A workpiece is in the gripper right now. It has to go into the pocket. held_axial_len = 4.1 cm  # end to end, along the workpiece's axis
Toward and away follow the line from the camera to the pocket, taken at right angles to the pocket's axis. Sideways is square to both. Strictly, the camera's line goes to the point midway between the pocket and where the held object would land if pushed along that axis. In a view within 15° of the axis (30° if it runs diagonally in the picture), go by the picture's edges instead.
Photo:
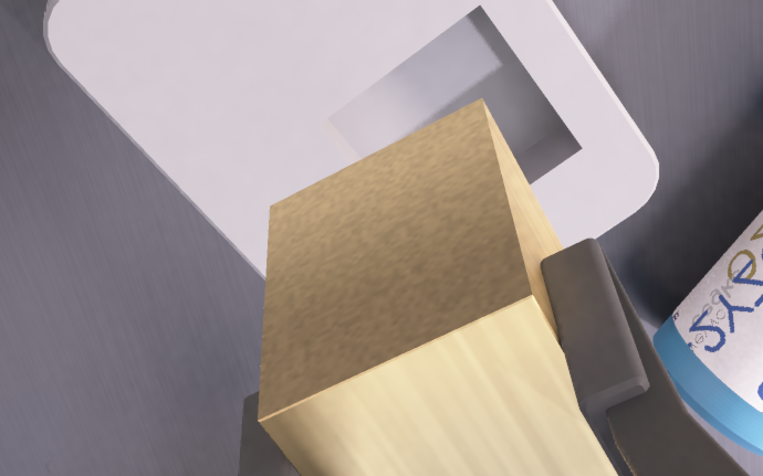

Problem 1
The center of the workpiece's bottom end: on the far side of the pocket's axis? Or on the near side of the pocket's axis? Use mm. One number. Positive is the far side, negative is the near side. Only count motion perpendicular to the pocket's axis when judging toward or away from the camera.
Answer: -8

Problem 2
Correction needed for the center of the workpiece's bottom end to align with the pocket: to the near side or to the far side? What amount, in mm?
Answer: 8 mm to the far side

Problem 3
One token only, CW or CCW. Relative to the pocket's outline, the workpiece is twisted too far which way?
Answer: CW

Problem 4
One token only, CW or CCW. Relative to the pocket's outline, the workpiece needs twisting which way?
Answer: CCW

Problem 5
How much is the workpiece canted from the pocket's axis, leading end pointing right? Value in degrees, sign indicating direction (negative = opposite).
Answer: 6

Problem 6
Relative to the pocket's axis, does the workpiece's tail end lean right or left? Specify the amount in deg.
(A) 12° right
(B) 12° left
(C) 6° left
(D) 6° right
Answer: C
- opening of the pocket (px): (452, 137)
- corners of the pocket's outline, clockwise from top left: (317, 125), (480, 4), (582, 148), (427, 255)
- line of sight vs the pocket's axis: 27°
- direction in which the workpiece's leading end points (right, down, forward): [-0.01, -0.57, 0.82]
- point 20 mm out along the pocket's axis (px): (479, 199)
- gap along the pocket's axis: 38 mm
